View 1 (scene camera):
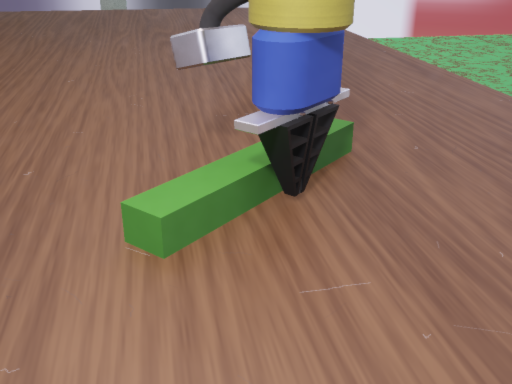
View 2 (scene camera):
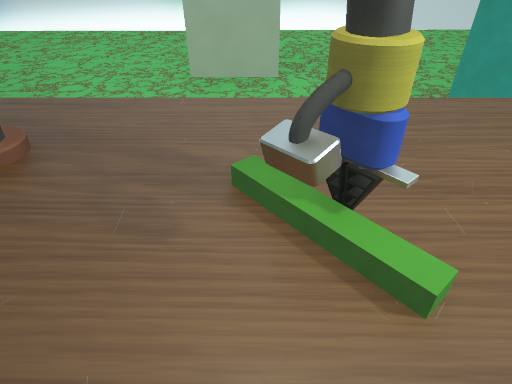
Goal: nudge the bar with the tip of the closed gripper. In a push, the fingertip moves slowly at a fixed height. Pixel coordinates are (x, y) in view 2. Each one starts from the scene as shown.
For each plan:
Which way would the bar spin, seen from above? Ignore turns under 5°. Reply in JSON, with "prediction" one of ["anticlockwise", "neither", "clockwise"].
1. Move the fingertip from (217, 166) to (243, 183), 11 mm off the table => {"prediction": "neither"}
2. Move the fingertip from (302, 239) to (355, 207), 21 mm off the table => {"prediction": "anticlockwise"}
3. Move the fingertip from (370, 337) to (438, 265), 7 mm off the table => {"prediction": "anticlockwise"}
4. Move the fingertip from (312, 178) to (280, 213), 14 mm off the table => {"prediction": "anticlockwise"}
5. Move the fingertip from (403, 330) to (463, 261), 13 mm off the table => {"prediction": "anticlockwise"}
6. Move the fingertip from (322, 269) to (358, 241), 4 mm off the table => {"prediction": "anticlockwise"}
